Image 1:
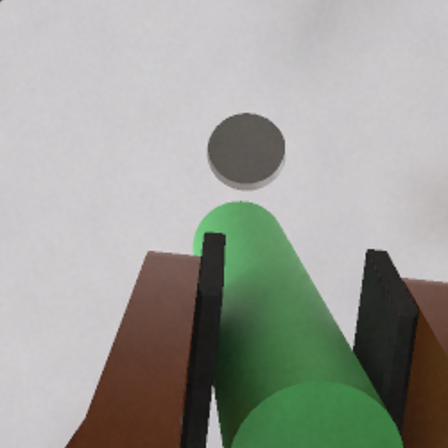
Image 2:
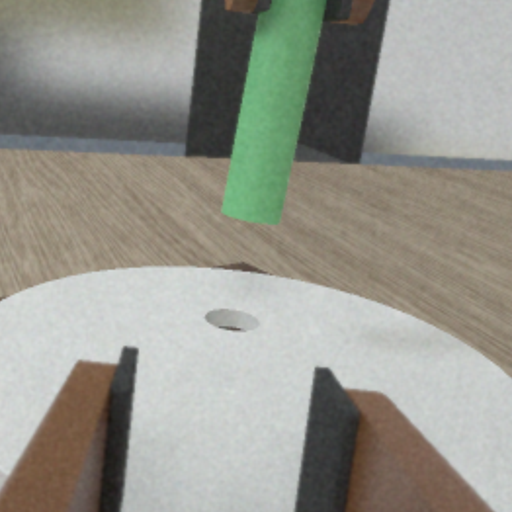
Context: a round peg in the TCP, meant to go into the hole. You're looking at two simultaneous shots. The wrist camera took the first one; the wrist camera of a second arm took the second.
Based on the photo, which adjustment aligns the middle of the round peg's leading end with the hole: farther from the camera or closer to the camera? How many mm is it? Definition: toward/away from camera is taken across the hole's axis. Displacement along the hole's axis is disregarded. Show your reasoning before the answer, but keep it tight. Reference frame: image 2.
Image 2: tip at (250,217), hole at (232,319)
Image 1: tip at (239,246), hole at (246,152)
Let g be the gap along the axis, d the offset away from image 2's camera, and s the offset to the right in image 2
s ≈ 1.0 mm
In image 2 it looks 23.0 mm out along the axis: 0.92 g + 0.38 d = 23.0
In image 1 it looks 13.4 mm out along the axis: 0.22 g - 0.92 d + 0.31 s = 13.4
Solving: g = 28.1 mm, d = -7.5 mm
So: Farther, 7.5 mm

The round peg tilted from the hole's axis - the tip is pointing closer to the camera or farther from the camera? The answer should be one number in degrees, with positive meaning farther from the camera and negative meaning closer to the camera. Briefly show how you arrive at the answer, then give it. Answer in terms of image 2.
If it were straight, the round peg would be seen about 76° from end-on
It's seen about 81° from end-on
Its tail end leans 81 - 76 = 5° farther from the camera, so its tip points closer to the camera
So: -5

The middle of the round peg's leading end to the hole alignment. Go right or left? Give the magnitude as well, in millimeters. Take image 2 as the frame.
Left, 1.0 mm
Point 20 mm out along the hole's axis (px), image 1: (247,181)
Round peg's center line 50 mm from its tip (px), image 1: (285,377)
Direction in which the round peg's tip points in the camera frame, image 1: [-0.08, -0.11, 0.99]
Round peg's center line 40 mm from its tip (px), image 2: (287,30)
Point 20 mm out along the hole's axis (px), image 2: (242,241)
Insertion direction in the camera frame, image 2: [-0.10, 0.94, 0.32]
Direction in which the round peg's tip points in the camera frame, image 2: [-0.17, 0.96, 0.24]
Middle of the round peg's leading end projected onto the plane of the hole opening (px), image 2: (234,332)
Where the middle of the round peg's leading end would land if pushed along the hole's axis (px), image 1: (239,194)

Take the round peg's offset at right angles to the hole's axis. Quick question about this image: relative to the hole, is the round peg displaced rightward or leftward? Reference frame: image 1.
It's displaced leftward.
